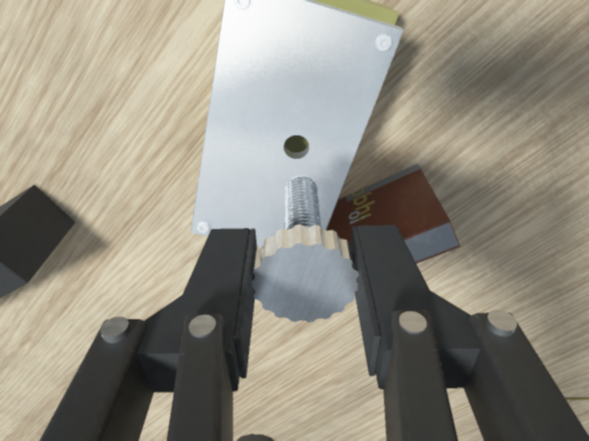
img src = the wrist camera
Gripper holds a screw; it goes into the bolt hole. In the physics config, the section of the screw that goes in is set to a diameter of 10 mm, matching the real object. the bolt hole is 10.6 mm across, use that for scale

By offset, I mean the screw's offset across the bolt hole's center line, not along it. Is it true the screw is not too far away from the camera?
Yes
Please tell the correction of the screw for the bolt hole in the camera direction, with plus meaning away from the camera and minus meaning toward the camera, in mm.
+5.5 mm
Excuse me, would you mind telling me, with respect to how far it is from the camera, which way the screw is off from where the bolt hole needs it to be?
Too near the camera
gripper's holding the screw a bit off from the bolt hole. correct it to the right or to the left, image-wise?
to the left
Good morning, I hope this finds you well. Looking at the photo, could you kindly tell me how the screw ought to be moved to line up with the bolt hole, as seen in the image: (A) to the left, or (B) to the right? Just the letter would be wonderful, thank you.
A
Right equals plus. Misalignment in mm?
1.4 mm
